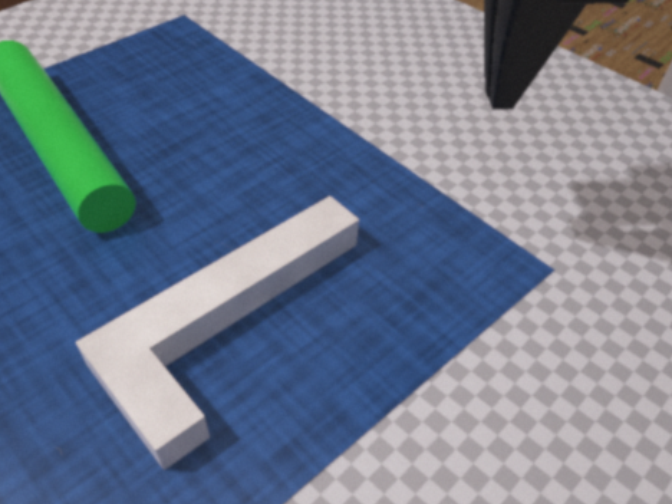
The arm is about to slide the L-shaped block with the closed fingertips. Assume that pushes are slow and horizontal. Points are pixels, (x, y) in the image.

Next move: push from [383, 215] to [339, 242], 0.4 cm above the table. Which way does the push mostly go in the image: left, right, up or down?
left

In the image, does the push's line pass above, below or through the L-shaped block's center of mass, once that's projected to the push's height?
Through it

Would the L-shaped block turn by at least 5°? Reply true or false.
false
